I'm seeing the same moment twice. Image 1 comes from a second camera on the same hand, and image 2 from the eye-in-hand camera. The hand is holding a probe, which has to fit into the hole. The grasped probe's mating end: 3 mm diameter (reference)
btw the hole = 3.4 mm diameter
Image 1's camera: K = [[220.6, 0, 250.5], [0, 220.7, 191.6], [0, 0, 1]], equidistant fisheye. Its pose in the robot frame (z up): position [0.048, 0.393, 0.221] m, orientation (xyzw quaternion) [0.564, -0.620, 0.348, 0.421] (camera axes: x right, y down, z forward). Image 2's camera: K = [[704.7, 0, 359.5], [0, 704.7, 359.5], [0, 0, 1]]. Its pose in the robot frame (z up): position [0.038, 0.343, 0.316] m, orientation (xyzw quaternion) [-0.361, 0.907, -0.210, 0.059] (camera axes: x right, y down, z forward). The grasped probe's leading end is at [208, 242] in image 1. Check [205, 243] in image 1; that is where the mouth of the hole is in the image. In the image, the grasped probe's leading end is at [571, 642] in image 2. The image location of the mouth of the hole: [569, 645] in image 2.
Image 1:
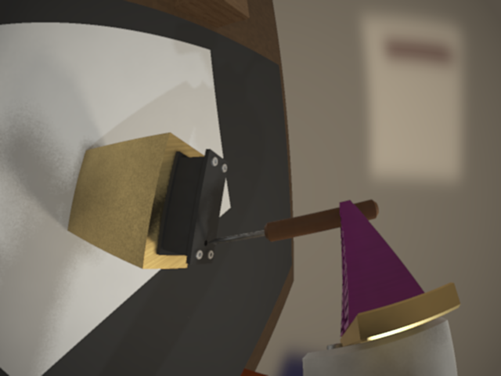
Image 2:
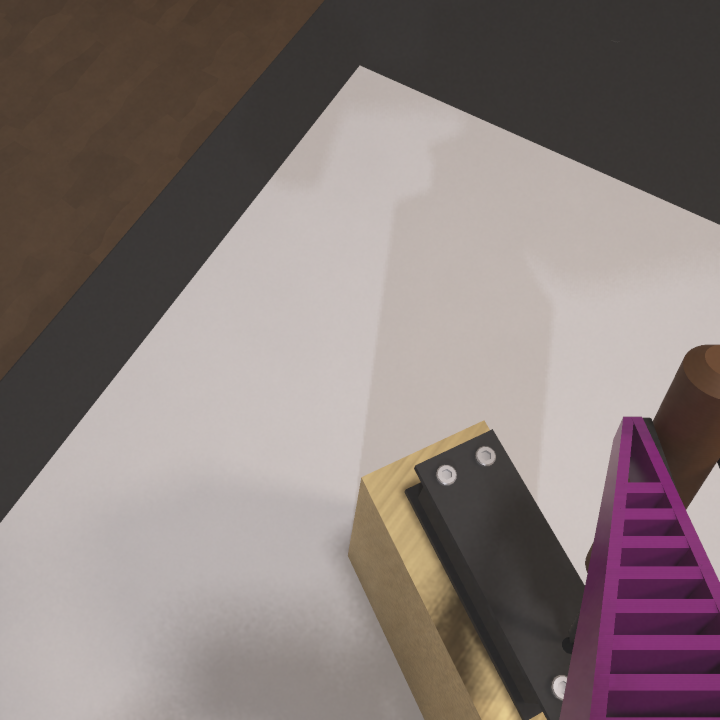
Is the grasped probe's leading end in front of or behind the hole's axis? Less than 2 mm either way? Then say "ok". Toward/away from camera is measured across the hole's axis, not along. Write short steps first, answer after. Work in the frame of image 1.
Image 1: tip at [208, 242], hole at [205, 243]
Image 2: tip at [571, 642], hole at [569, 645]
Let g be the gap along the axis, d the offset away from image 1's camera, and s the offset downward in image 1
s ≈ -0.6 mm
In image 1 it looks 1.3 mm out along the axis: 0.83 g + 0.56 d = 1.3
In image 2 it looks 0.5 mm out along the axis: 0.31 g + 0.92 d + 0.22 s = 0.5
Solving: g = 1.4 mm, d = 0.2 mm
=> ok

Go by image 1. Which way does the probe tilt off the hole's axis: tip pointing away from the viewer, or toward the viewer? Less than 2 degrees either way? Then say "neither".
toward

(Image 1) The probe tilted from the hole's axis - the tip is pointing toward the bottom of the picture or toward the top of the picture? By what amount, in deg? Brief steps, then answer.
Tip at [208, 242]
50 mm back along its center line: [299, 226]
If it were straight, that would be at [299, 256]
The difference has a component of 31.3 px toward the top of the picture
At about 2.09 px/mm, that's 31.3 / 2.09 = 15.0 mm
Its rear end leans asin(15.0 / 50) = 17° that way, so its tip points toward the bottom of the picture
=> down, 17 degrees
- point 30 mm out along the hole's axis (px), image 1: [256, 252]
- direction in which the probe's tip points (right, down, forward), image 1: [-0.95, 0.22, 0.24]
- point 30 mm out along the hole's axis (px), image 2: [621, 636]
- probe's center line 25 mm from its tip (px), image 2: [599, 591]
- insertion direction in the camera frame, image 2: [-0.05, 0.42, 0.90]
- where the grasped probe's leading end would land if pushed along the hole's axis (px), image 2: [569, 642]
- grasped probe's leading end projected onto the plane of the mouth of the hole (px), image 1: [206, 242]
